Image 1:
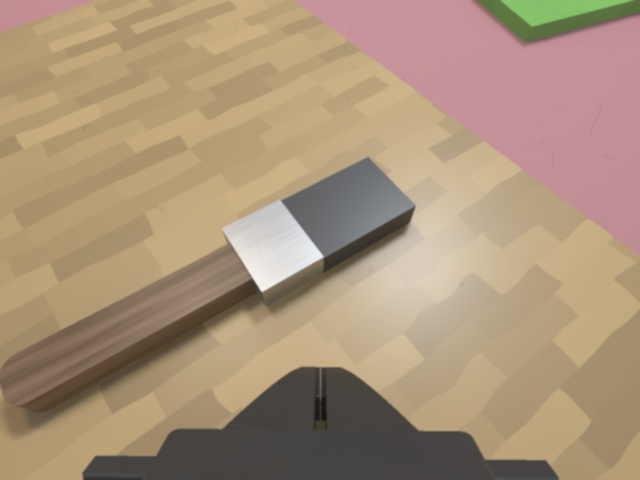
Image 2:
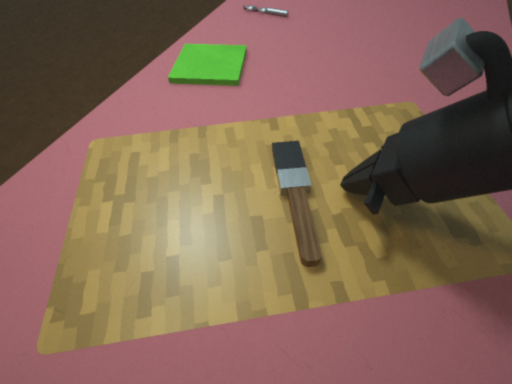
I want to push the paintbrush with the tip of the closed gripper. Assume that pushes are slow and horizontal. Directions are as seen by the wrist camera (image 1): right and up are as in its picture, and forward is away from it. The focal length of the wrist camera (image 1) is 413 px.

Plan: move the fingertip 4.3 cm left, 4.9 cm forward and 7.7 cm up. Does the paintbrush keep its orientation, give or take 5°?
No.

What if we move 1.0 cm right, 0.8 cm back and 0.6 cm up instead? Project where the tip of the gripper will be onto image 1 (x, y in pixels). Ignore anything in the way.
[355, 367]
